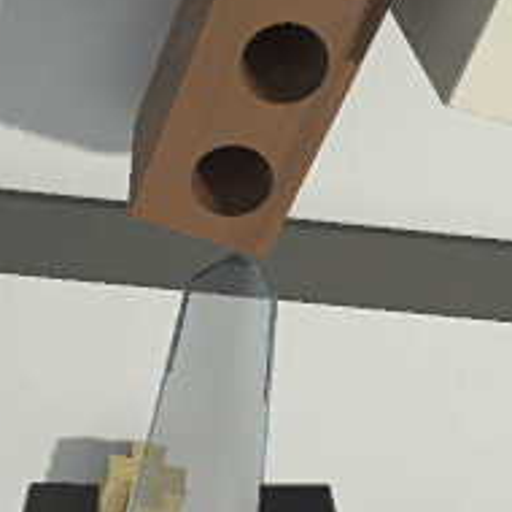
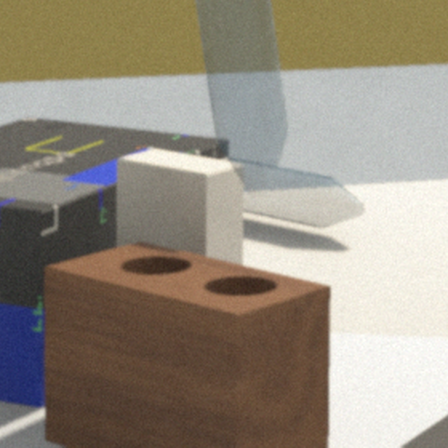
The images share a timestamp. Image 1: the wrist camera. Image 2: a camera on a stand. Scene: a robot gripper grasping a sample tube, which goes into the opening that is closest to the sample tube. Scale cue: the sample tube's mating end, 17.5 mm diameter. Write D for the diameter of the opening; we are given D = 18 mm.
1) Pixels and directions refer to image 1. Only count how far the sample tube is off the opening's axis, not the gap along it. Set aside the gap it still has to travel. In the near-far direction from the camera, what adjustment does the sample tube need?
Move it nearer the camera.
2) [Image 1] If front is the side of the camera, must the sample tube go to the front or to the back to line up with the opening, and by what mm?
To the front, 5.2 mm.
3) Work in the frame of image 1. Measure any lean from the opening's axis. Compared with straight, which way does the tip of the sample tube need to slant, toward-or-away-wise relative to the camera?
Toward the camera
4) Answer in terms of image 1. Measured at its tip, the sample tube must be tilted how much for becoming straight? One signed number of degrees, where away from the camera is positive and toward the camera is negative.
-6°
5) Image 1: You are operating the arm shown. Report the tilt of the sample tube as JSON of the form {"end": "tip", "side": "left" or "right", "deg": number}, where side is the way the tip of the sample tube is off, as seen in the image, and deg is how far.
{"end": "tip", "side": "right", "deg": 7}
